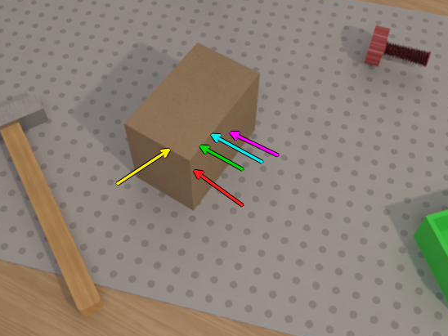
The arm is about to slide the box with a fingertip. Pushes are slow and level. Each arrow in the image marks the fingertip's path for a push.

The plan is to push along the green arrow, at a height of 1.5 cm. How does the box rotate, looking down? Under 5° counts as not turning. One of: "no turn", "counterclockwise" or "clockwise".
no turn
